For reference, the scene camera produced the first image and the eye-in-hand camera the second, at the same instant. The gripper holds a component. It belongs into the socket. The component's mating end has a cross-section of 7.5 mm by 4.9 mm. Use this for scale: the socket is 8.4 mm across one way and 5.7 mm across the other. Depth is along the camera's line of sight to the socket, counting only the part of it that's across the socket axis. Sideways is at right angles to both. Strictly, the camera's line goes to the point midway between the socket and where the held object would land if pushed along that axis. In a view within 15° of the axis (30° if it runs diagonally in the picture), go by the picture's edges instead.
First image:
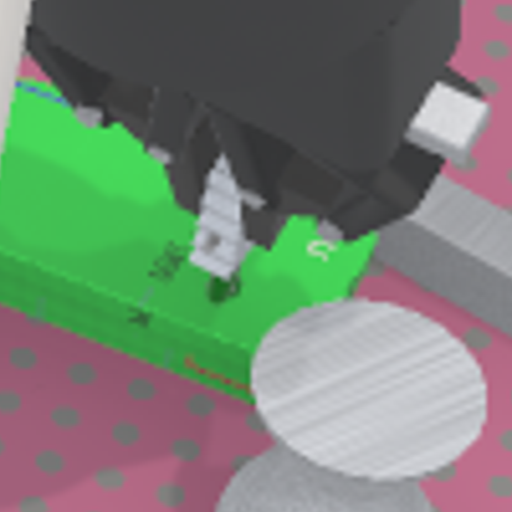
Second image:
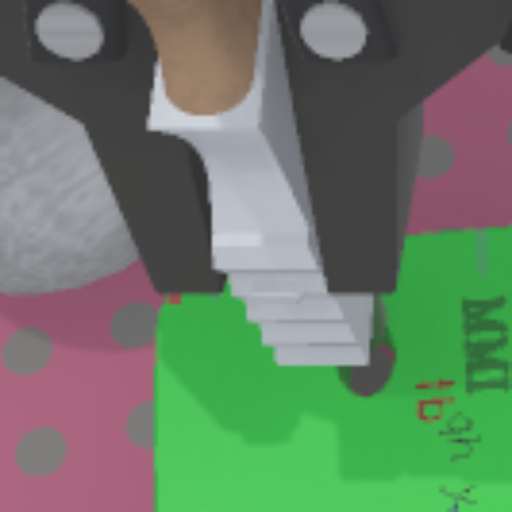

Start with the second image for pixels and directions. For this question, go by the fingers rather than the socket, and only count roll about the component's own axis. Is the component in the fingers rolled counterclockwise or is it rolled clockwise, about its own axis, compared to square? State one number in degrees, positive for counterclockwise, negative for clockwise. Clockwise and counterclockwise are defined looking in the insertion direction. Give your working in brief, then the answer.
Across its tip, its midline runs from [346, 328] to [384, 327]
Square in the fingers, that would run from [346, 328] to [384, 327]
So it's rolled about 0°
Final answer: 0
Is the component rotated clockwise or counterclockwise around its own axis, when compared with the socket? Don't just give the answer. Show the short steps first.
Across its tip, its midline runs from [346, 328] to [384, 327]
Matched to the socket, that would run from [346, 329] to [384, 325]
So it's rolled about 6° clockwise
Final answer: clockwise
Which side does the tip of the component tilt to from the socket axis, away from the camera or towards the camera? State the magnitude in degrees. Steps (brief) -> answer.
If it were straight, the component would be seen about 23° from end-on
It's seen about 25° from end-on
Its tail end leans 25 - 23 = 2° away from the camera, so its tip points towards the camera
Final answer: 2° towards
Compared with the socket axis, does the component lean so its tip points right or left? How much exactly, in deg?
1° right
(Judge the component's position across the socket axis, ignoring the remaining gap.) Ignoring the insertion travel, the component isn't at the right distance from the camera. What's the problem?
It's too far from the camera.
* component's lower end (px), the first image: [219, 293]
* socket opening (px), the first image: [226, 285]
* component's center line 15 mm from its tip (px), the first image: [233, 240]
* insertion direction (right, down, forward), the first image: [-0.04, 0.55, 0.84]
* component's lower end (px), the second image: [365, 327]
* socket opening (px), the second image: [365, 355]
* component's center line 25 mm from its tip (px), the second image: [311, 219]
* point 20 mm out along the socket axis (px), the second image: [329, 280]
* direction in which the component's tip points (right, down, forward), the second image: [0.03, 0.41, 0.91]
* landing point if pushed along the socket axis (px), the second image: [365, 328]
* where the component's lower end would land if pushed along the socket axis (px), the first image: [219, 294]
